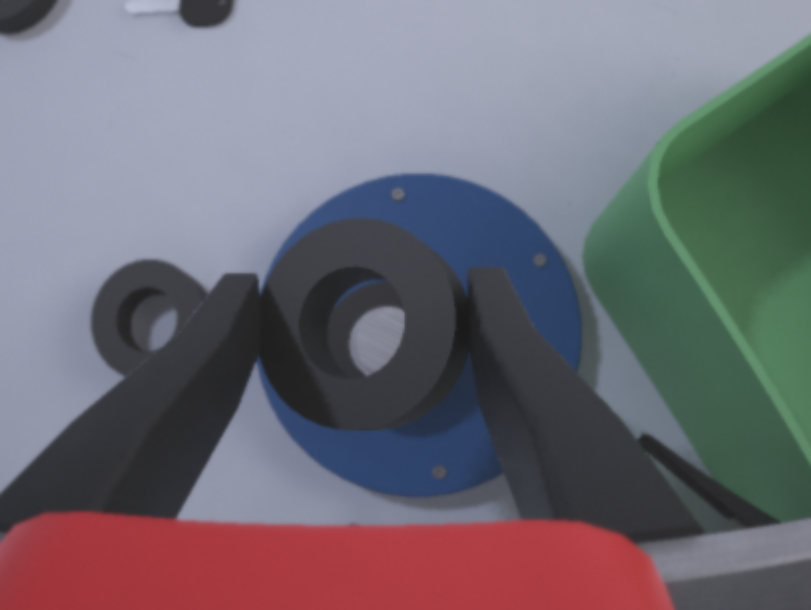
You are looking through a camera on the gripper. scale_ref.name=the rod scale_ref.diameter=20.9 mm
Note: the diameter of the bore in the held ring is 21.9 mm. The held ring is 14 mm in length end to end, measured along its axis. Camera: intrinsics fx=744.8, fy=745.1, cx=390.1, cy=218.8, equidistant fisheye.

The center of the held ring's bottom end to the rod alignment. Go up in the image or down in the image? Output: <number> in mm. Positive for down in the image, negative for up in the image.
-3
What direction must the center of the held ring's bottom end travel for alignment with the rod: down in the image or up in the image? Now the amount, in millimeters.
3 mm up
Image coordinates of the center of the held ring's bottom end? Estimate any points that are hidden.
(375,331)
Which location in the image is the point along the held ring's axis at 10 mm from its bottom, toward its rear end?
(357,324)
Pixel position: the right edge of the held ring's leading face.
(472,326)
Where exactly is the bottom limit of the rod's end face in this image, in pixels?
(386,373)
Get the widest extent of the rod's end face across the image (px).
61
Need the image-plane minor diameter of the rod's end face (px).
60
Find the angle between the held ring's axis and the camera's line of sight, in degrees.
21.5
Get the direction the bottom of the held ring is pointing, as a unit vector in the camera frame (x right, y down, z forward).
[0.33, 0.26, 0.91]
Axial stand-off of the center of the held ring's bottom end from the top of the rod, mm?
Hard to tell when looking along the axis: roughly 38 to 60 mm. A look from the side would settle it.
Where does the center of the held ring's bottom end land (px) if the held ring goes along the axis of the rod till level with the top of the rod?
(385,354)
